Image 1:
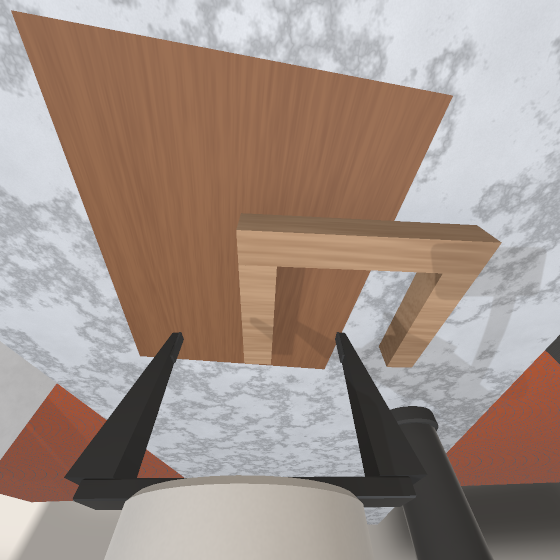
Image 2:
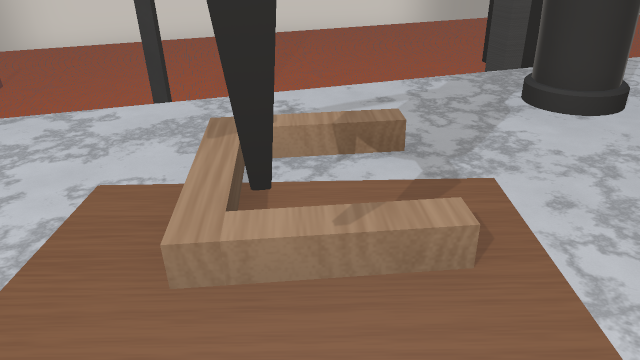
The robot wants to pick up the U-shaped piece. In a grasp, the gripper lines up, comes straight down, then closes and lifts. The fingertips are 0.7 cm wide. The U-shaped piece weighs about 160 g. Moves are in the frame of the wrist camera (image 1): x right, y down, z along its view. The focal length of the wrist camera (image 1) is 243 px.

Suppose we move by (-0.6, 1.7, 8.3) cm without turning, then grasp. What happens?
It's held firmly, and lifts cleanly.

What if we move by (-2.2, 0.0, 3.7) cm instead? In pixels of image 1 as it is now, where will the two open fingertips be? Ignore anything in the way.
(173, 324) and (295, 324)

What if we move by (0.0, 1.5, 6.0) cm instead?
(211, 336) and (319, 336)
